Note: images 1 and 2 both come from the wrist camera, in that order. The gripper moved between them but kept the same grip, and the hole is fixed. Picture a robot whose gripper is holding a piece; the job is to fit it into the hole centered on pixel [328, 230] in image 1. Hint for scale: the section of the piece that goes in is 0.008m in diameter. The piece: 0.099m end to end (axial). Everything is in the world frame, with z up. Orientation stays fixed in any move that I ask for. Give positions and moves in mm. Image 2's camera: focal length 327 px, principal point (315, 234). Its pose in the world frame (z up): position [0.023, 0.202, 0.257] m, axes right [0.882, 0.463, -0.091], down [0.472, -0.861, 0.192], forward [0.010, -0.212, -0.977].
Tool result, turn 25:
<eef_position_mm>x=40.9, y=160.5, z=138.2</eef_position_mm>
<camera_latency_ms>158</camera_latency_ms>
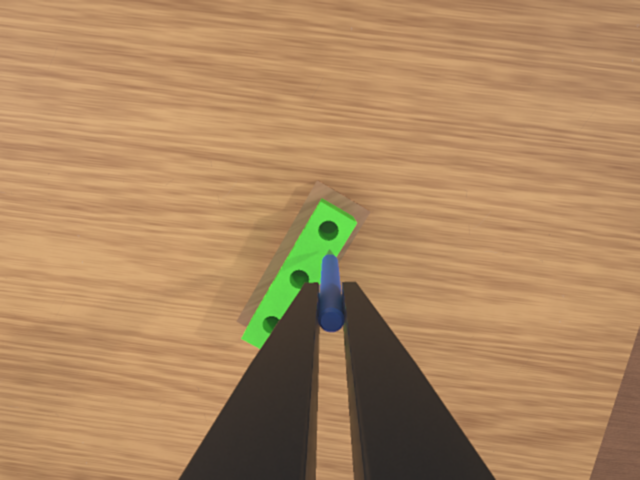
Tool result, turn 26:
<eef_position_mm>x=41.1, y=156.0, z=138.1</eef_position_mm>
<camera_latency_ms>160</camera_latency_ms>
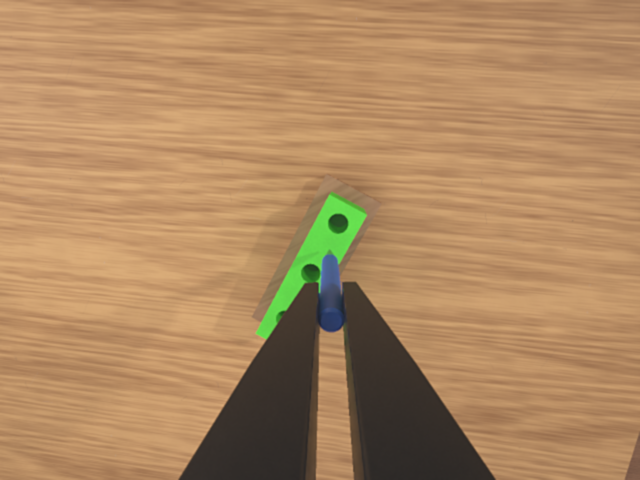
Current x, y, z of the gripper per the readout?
x=41.1, y=156.0, z=138.1
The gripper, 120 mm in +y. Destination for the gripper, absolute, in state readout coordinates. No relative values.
x=41.1, y=276.0, z=138.1
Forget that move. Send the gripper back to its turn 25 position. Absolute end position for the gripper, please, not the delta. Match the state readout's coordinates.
x=40.9, y=160.5, z=138.2
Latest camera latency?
160 ms
